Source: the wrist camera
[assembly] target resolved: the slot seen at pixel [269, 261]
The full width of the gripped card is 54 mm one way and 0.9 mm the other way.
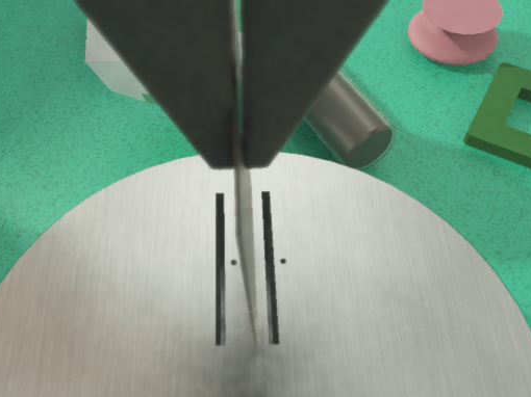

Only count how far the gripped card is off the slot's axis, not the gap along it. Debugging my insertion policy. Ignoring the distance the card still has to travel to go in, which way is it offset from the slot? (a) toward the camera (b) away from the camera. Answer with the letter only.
a

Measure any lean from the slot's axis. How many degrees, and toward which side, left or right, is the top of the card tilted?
2 degrees, left

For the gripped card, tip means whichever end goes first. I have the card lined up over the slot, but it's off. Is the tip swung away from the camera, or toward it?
Away from the camera.

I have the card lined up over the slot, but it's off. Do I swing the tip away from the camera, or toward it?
Toward the camera.

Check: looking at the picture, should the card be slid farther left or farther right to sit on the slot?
Farther right
